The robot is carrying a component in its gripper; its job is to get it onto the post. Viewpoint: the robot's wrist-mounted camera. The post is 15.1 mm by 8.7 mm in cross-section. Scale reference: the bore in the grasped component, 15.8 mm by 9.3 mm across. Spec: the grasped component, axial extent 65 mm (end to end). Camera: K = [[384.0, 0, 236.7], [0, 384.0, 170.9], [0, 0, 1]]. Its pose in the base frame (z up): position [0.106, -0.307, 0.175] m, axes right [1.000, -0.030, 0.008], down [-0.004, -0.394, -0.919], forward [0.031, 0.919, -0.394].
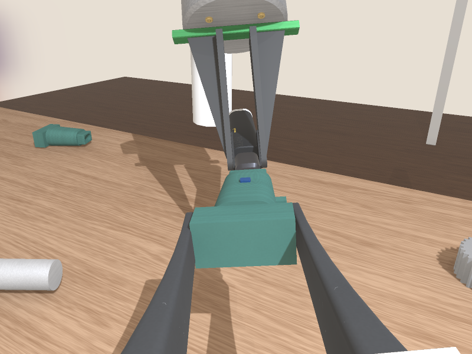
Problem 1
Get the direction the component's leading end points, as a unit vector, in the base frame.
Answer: [0.09, 1.00, -0.04]
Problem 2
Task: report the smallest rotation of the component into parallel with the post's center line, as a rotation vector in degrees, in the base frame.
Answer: [1, 0, 5]
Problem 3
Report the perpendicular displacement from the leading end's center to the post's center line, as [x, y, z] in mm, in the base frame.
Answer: [1.0, 0.0, -1.8]
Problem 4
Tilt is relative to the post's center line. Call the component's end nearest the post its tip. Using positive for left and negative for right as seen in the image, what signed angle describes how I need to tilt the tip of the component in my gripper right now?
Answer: 5°
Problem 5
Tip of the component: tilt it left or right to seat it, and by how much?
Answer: Left by 5°
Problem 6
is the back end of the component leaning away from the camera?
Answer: no
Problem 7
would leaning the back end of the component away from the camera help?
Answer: yes
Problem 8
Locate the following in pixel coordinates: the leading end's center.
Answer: (248, 180)
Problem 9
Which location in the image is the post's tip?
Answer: (248, 171)
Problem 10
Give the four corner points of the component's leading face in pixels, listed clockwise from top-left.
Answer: (229, 170), (266, 168), (267, 191), (231, 193)
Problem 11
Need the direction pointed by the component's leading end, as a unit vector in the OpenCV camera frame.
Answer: [0.06, -0.36, 0.93]
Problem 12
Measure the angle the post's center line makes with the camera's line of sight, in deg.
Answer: 22°
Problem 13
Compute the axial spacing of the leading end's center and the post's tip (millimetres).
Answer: 19 mm
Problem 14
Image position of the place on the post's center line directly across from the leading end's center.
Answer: (250, 184)
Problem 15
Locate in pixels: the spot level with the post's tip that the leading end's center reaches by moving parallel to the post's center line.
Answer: (246, 168)
